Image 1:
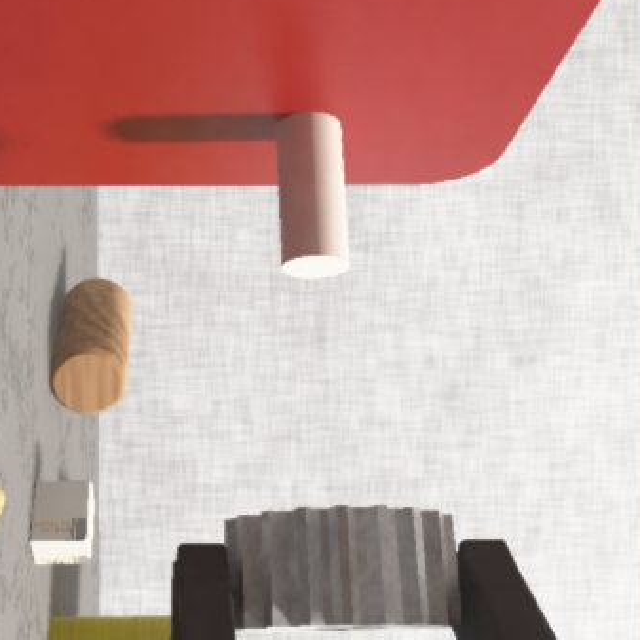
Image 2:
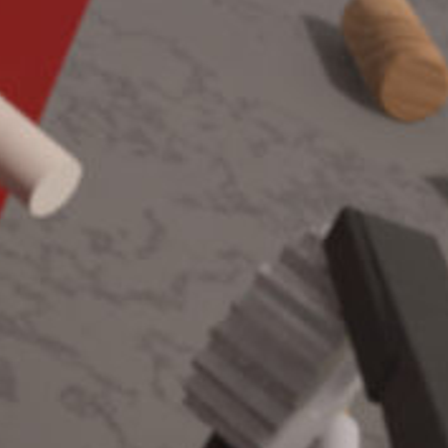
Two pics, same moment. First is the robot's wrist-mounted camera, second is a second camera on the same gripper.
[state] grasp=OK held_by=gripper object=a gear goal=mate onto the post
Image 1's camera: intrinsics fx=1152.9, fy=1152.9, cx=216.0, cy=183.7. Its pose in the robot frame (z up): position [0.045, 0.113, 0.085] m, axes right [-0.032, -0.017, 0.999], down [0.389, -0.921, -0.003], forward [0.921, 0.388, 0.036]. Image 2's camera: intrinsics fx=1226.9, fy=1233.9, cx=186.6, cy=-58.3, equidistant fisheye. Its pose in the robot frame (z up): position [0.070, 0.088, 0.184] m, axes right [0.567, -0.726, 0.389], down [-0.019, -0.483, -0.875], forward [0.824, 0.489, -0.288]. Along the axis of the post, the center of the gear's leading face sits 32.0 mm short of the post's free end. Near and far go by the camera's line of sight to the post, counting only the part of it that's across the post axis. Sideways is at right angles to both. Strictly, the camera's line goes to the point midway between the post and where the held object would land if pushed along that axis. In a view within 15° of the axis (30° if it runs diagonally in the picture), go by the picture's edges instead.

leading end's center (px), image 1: (337, 520)
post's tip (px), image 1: (315, 267)
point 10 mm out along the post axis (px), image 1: (319, 340)
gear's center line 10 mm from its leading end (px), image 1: (341, 604)
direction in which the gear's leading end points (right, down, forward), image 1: [-0.02, -0.92, 0.39]
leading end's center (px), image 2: (261, 319)
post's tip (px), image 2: (55, 188)
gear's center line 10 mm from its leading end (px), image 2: (323, 368)
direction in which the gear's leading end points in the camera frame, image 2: [-0.73, -0.48, 0.49]
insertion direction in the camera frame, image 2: [-0.73, -0.48, 0.49]
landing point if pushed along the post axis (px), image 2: (81, 172)
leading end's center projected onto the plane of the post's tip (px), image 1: (323, 277)
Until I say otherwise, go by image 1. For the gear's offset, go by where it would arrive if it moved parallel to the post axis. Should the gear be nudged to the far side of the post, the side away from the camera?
No
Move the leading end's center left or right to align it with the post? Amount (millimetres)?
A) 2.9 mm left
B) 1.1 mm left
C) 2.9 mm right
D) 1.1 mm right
B
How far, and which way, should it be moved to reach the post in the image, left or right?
1.1 mm left
